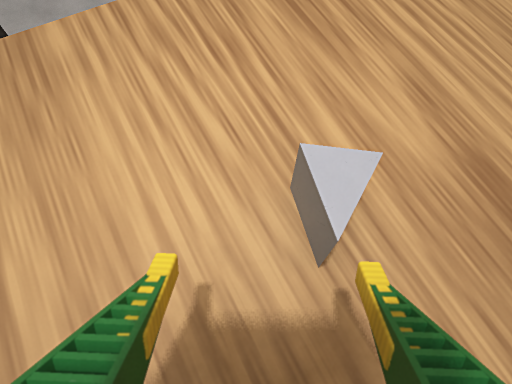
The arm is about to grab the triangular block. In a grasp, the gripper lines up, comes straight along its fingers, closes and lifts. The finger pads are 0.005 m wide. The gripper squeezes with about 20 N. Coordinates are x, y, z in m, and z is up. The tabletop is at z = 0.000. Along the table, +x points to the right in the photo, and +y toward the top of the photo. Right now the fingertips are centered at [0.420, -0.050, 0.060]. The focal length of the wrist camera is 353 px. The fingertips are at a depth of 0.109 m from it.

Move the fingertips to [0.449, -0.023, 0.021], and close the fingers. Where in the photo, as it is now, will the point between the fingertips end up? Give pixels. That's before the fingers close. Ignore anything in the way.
[329, 226]

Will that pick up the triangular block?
Yes
